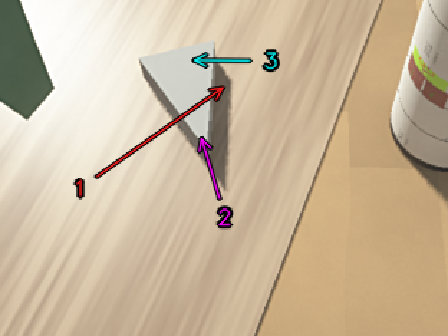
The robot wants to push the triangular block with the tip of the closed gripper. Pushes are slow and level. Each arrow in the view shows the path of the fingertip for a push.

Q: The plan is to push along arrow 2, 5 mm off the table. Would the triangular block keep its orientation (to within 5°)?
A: Yes.
